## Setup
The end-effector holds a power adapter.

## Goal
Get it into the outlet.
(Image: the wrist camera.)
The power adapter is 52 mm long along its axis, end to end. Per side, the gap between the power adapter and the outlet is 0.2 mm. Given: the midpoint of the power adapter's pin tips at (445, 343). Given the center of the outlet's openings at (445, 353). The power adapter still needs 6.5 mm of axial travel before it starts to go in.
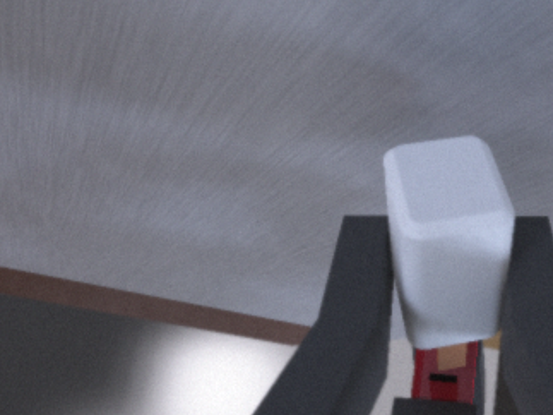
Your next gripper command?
Swing the power adapter's rear end 12° toward the camera, pivoting on its tip. Turn it 18° clockwise, as seen from its rear end. Then guide it straight in.
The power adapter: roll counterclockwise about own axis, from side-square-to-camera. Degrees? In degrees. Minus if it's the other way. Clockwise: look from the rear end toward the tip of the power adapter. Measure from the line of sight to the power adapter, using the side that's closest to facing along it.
13
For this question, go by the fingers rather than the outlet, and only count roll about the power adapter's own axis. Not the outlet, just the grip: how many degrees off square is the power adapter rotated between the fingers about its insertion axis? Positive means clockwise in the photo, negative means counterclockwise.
-12°
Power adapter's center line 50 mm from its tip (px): (446, 186)
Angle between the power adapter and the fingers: 90°
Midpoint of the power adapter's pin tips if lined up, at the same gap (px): (445, 343)
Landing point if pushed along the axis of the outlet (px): (445, 353)
